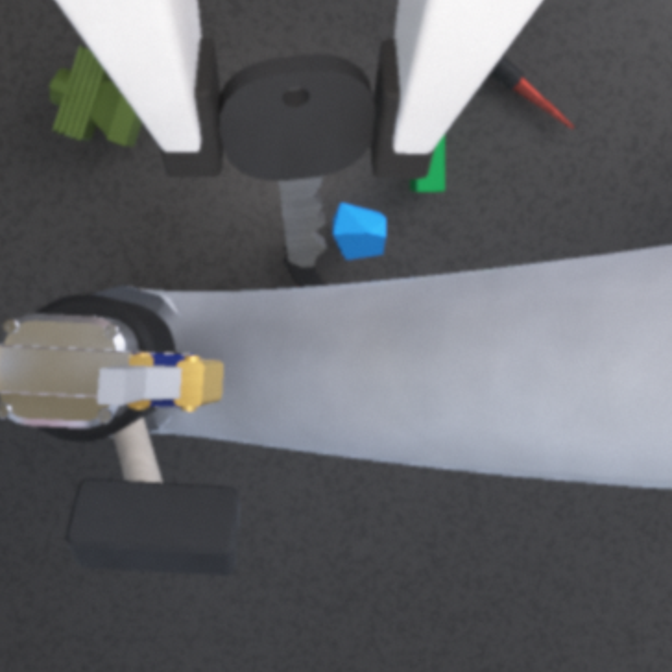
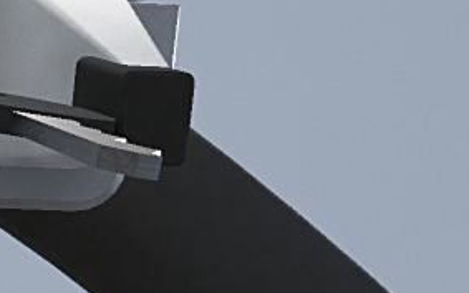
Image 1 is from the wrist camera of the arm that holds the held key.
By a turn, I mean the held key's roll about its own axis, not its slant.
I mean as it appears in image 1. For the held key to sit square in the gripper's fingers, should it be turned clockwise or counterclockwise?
Clockwise

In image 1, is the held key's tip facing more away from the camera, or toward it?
Away
